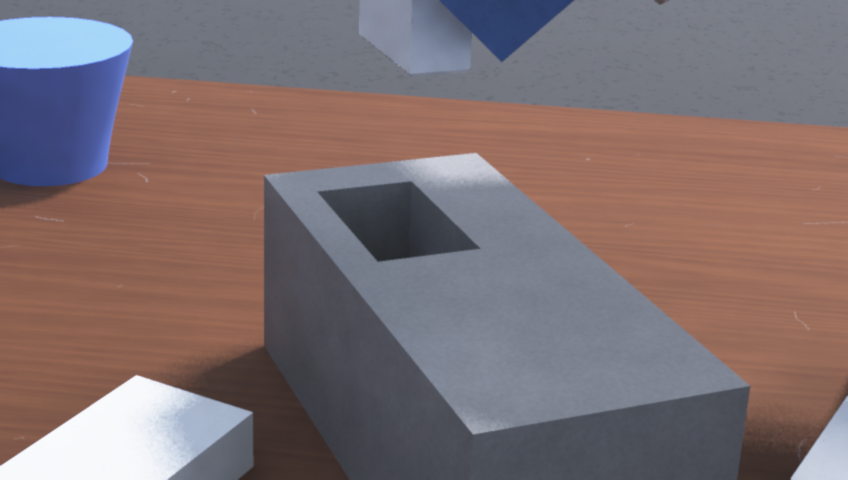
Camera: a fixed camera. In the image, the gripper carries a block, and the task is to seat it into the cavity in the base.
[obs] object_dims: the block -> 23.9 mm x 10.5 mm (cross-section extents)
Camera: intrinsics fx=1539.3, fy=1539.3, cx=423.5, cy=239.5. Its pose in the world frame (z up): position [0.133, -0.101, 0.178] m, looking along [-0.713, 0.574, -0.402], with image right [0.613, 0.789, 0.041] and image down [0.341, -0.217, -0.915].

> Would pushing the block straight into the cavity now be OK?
Yes. It's lined up and straight, so guide it straight in.
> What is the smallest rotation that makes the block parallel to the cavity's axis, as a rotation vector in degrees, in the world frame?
[0, 0, 0]
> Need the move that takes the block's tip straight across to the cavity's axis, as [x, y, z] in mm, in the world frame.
[-1.1, -1.4, 0.0]
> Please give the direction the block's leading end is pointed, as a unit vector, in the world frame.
[0.01, 0.00, -1.00]
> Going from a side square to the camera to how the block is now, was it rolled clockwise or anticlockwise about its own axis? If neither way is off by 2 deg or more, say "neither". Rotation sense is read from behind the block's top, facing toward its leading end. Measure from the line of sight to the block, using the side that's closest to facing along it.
Anticlockwise
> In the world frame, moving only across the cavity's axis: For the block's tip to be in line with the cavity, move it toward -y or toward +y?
-y
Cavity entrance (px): (395, 219)
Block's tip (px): (412, 55)
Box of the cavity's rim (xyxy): [316, 181, 480, 261]
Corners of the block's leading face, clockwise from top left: (364, 39), (412, 35), (463, 72), (412, 76)
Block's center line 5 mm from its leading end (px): (413, 26)
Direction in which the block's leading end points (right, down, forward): [-0.04, 0.92, 0.40]
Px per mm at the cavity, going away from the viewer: 2.2
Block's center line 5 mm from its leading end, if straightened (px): (413, 26)
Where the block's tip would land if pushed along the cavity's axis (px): (406, 219)
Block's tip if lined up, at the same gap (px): (401, 55)
